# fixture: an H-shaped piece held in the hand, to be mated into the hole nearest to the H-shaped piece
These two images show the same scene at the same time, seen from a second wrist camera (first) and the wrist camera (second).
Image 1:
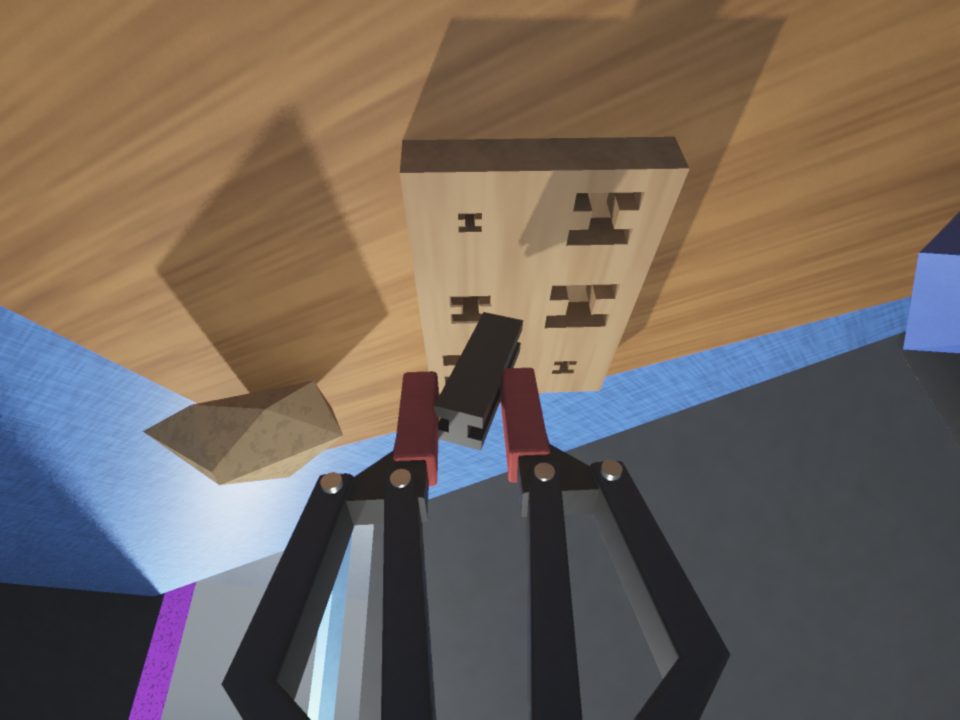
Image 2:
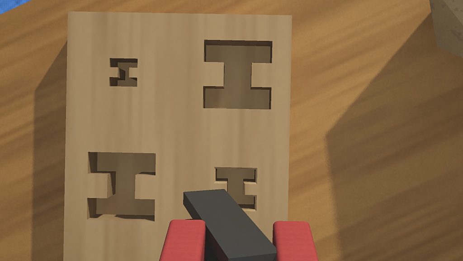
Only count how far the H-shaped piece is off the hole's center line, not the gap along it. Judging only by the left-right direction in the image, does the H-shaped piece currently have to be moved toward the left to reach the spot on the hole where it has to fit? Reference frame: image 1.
Yes

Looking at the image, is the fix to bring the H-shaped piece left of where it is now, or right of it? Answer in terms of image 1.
The fix is to bring it left.

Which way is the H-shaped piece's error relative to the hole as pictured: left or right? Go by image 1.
Right

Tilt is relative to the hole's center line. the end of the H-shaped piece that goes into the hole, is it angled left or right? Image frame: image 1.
right

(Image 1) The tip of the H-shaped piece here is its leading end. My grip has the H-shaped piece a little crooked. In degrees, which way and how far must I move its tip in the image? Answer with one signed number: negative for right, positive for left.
19°

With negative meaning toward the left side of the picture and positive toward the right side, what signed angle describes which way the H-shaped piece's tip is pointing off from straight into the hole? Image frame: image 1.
+19°

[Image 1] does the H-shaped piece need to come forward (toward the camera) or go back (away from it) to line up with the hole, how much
back, 4.5 mm

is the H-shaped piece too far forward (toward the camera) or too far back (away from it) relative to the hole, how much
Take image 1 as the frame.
too far forward, 4.5 mm

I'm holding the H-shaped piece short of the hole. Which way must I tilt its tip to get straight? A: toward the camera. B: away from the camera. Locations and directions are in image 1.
A

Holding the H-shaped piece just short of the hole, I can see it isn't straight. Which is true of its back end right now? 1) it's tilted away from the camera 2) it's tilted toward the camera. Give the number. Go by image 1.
2
